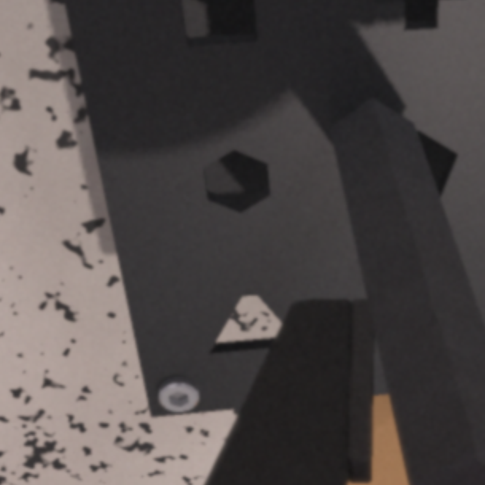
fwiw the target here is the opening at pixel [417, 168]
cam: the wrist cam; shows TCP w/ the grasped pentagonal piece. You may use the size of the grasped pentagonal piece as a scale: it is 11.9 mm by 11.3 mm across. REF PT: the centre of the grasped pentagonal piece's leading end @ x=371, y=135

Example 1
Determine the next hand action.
Move the grasped pentagonal piece 5.0 mm right and 8.9 mm away from the camera. Then slide it straight in.
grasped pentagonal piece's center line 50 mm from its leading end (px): x=436, y=368
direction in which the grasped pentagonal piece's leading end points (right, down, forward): [-0.15, -0.66, 0.74]
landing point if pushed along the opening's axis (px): x=369, y=127
